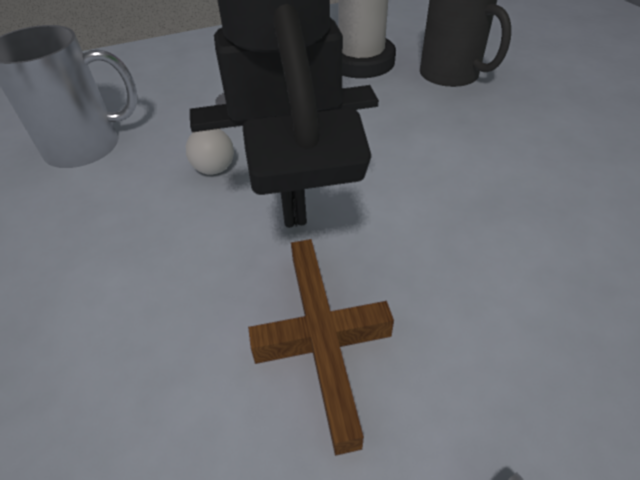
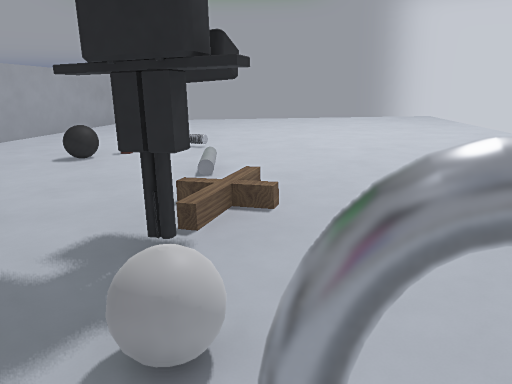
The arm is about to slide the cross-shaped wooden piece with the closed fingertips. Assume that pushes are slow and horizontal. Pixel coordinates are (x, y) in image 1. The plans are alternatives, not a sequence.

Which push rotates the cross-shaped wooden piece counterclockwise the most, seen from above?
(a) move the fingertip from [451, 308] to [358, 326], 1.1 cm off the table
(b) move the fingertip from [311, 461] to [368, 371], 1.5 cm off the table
(b)

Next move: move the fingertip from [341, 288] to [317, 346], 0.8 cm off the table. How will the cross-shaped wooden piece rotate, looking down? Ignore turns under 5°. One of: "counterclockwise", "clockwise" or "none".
none

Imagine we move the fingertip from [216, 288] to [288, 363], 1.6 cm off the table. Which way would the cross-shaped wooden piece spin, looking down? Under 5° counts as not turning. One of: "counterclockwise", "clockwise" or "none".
counterclockwise

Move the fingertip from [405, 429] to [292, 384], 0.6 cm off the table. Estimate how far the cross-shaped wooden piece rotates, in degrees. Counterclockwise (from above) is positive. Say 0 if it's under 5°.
-33

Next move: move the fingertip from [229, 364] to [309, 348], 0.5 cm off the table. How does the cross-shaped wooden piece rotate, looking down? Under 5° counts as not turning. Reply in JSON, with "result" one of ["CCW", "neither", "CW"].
{"result": "CCW"}

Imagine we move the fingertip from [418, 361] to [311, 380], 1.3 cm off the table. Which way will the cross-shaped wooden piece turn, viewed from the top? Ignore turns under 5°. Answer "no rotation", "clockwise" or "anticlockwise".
clockwise
